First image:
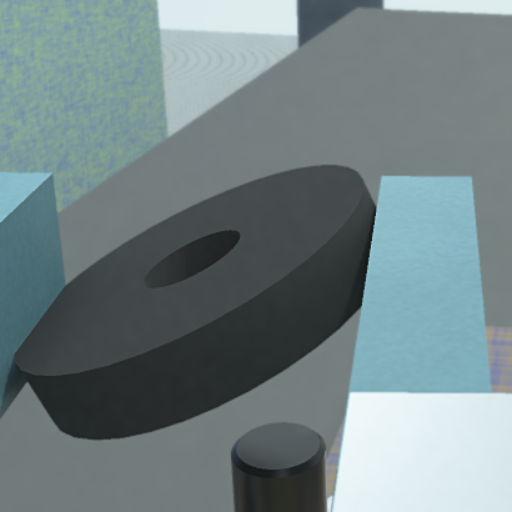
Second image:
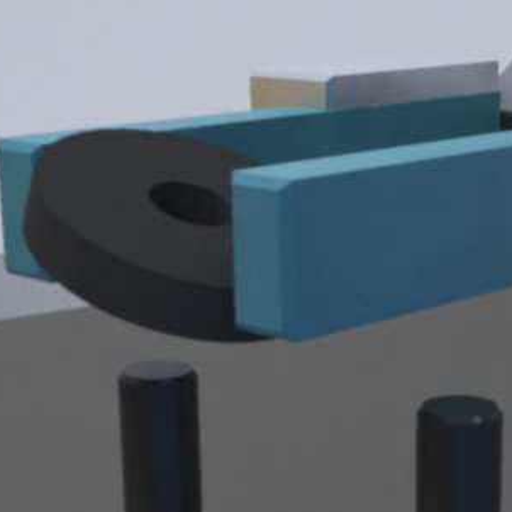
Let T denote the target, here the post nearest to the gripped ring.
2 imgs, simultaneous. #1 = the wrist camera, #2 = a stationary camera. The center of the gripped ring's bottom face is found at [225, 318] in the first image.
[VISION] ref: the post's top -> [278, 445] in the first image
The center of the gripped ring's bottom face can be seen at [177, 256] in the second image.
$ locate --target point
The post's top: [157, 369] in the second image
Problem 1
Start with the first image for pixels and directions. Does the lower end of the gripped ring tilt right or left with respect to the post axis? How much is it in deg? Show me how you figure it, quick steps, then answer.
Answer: Lower end at [225, 318]
10 mm back along its center line: [187, 249]
If it were straight, that would be at [220, 243]
The difference has a component of 33.8 px left
At about 8.58 px/mm, that's 33.8 / 8.58 = 3.9 mm
Its top leans asin(3.9 / 10) = 23° that way, so its lower end points right
Answer: Right, 23°

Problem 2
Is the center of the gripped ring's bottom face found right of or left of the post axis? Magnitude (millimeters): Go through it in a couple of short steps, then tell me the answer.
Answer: Lower end at [225, 318], post at [278, 445]
Gap along the axis ≈ 18.0 mm
Pushed straight on, it lands at [233, 444]
Its miss has a component of 45.1 px left
Scale that way ≈ 7.95 px/mm
Offset = 45.1 / 7.95 = 5.7 mm
Answer: Left, 5.7 mm
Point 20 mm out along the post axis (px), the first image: [271, 304]
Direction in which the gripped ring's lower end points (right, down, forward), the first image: [0.38, 0.86, 0.33]
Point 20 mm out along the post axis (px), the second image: [151, 238]
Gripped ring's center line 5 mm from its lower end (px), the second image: [186, 226]
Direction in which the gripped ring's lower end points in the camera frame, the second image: [-0.30, 0.81, 0.51]
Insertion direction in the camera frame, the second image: [0.01, 0.96, 0.28]
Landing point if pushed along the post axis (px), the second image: [182, 376]
